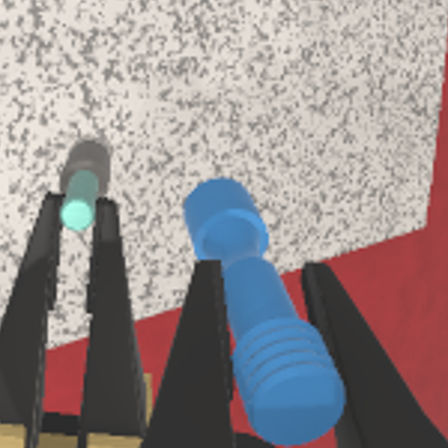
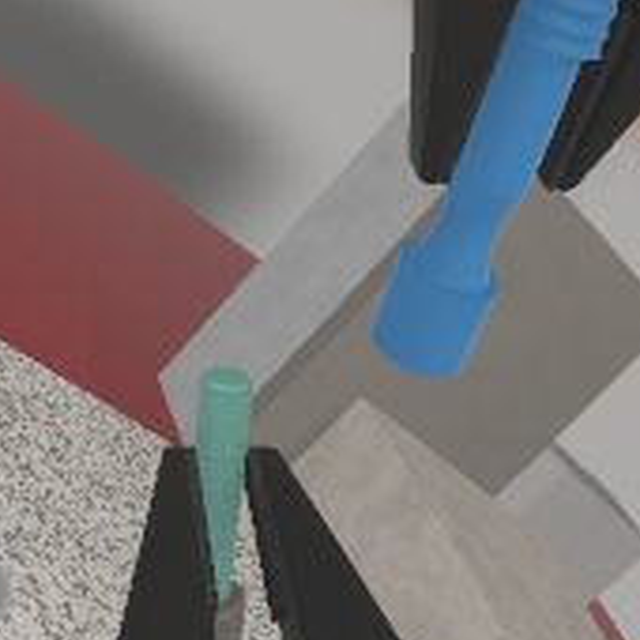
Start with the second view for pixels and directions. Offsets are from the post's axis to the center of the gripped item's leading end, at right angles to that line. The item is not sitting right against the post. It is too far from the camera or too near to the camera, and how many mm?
Too far from the camera, by 14.3 mm.
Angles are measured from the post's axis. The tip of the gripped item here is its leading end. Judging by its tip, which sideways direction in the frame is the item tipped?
Left
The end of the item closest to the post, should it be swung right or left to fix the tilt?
It should be swung right.
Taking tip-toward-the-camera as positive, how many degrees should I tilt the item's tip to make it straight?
12.4 degrees
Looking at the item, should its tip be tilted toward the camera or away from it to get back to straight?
toward
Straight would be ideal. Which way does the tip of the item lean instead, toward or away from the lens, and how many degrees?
Away from the lens, 12.4°
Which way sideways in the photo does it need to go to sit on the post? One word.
left
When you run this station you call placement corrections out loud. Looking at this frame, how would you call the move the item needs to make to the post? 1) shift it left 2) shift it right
1
